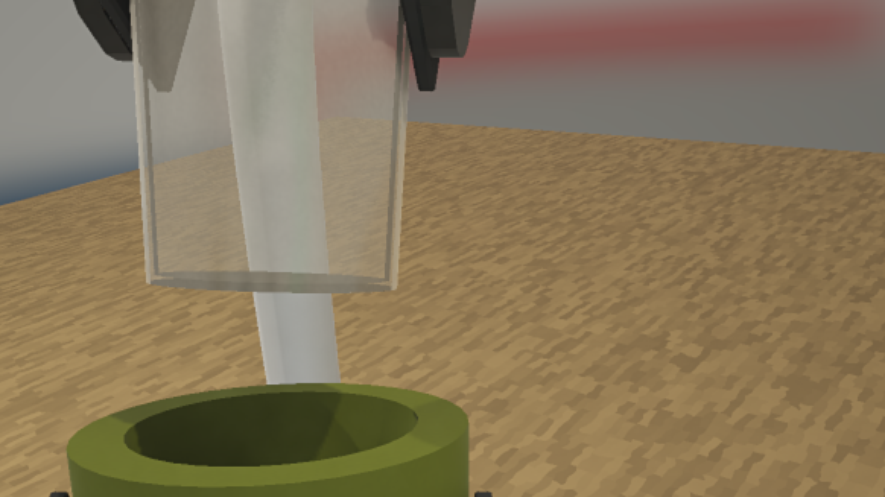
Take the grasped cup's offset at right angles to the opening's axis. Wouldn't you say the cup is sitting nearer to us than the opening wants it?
No

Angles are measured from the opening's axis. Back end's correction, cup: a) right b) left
b

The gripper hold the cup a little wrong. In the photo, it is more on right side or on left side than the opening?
Right side

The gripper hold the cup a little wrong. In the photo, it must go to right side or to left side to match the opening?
Left side

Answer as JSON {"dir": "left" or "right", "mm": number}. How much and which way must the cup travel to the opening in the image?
{"dir": "left", "mm": 1.2}
